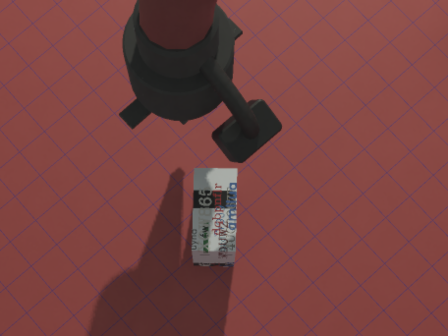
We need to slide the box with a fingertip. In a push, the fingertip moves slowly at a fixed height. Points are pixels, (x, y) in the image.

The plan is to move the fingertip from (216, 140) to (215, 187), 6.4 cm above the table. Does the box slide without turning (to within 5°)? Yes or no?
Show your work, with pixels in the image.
In the image, it goes mostly down.
The center of mass is at (214, 219). Projected to the push's height, it's at (214, 212).
The push's line passes through the center of mass.
Pushing down, through the center of mass, slides it with almost no turn.
Answer: Yes
